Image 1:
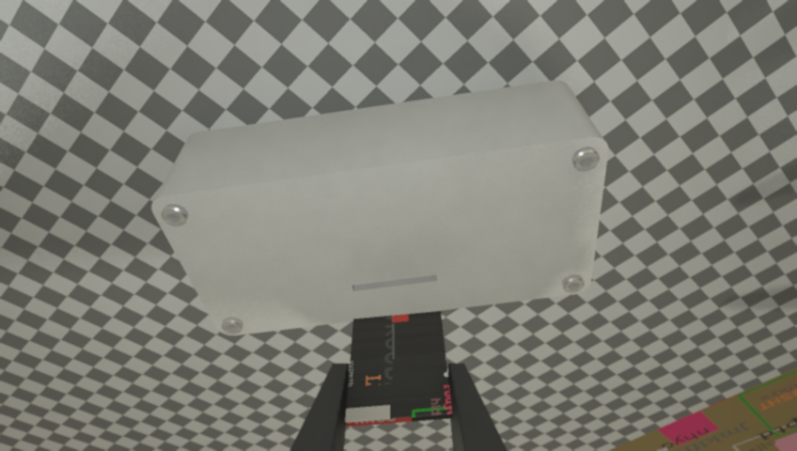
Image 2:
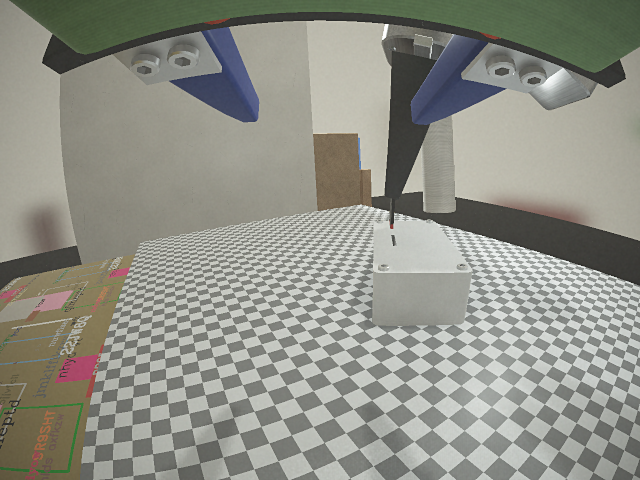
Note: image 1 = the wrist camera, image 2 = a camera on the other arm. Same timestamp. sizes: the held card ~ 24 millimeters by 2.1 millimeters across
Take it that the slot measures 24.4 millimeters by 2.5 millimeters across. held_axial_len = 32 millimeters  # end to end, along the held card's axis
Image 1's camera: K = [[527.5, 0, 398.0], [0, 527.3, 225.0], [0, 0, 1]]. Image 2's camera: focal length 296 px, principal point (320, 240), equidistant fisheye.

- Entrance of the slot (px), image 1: (394, 283)
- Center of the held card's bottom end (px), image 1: (397, 316)
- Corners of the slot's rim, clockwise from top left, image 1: (351, 285), (436, 274), (437, 280), (353, 291)
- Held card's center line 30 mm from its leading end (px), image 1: (398, 412)
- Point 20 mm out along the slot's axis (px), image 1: (397, 338)
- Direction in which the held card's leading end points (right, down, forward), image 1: [-0.01, -0.58, 0.81]
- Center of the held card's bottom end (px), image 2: (391, 224)
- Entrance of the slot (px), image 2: (393, 240)
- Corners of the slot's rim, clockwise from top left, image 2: (391, 235), (394, 235), (396, 245), (393, 245)
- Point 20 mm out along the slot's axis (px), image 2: (394, 211)
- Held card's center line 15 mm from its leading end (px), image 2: (392, 202)
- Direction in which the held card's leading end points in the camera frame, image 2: [-0.01, 0.96, 0.29]
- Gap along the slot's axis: 11 mm
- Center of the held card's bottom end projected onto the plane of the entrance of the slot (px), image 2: (390, 240)
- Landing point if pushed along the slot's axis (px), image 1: (396, 287)

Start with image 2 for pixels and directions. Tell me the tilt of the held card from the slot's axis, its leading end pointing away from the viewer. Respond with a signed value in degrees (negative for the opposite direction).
-1

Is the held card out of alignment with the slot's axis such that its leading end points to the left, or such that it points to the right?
Left

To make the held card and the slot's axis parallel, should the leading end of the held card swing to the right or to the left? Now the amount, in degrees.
Right, 4°

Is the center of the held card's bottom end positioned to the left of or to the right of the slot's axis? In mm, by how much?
Left, 2 mm

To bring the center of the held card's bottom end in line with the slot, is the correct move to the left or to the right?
Right

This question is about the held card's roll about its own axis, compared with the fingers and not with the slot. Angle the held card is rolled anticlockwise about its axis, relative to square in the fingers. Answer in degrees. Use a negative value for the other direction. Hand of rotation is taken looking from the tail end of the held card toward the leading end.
7

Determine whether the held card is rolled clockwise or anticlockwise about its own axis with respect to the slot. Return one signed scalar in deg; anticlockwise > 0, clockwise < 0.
-1

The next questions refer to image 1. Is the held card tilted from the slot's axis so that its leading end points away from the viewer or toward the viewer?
Away

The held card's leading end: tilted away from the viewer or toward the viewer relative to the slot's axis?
Away

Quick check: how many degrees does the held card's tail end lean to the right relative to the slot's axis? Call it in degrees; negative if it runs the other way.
-1
